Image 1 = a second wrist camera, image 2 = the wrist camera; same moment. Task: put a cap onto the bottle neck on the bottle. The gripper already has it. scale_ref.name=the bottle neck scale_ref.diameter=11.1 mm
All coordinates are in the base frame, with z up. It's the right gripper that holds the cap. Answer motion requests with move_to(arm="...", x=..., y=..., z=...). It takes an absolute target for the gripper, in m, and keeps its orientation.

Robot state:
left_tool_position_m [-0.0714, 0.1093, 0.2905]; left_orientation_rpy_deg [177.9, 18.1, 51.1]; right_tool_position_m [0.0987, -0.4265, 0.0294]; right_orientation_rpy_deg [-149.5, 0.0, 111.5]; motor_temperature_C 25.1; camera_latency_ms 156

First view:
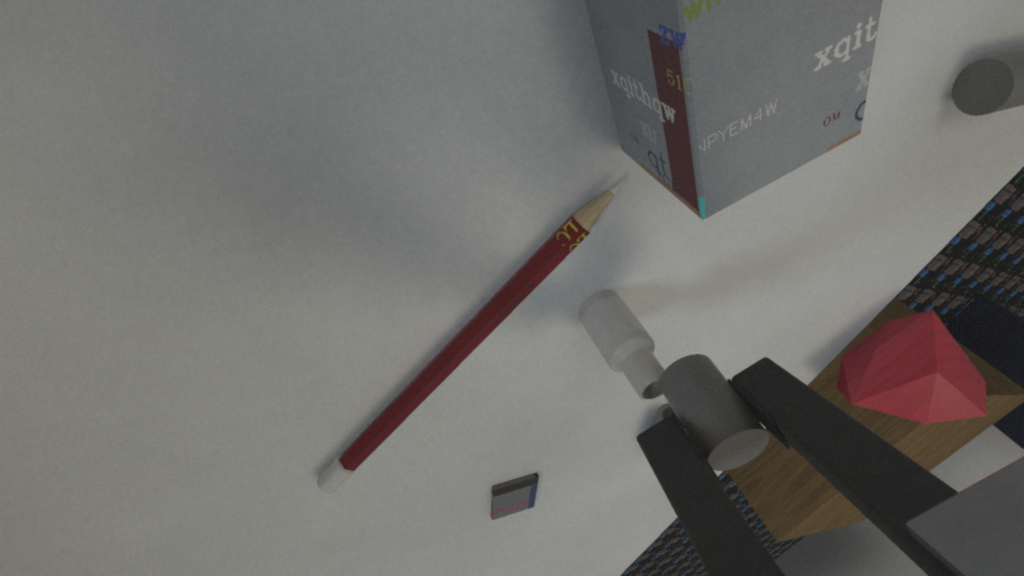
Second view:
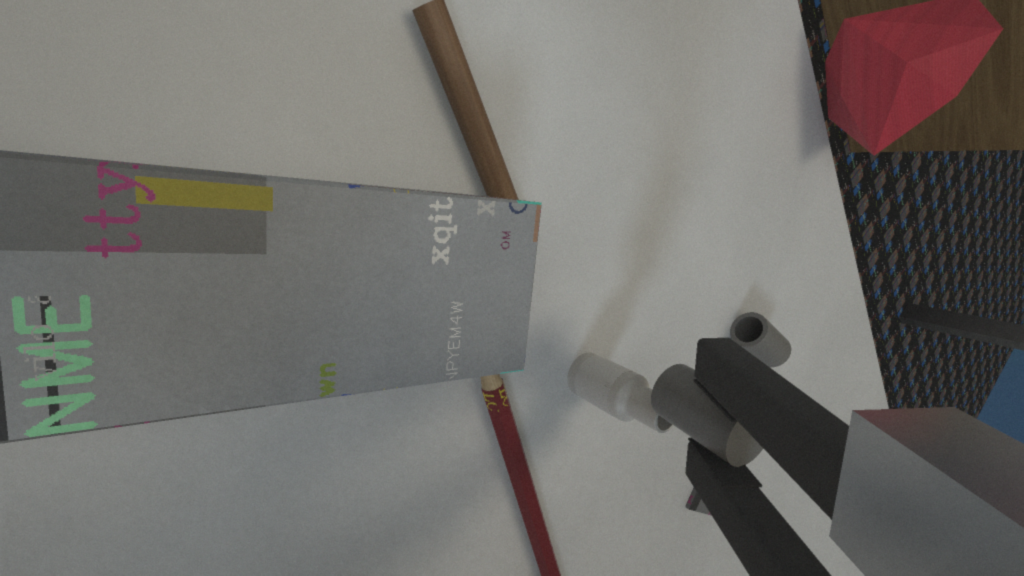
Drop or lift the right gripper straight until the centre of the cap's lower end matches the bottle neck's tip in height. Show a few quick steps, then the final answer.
Now at [0.0987, -0.4265, 0.0294]
Move by [0.0000, 0.0000, -0.0011]
x: 0.0987 + 0.0000 = 0.0987
y: -0.4265 + 0.0000 = -0.4265
z: 0.0294 - 0.0011 = 0.0283
Answer: move_to(arm="right", x=0.0987, y=-0.4265, z=0.0283)
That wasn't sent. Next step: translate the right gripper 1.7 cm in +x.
move_to(arm="right", x=0.1157, y=-0.4265, z=0.0294)
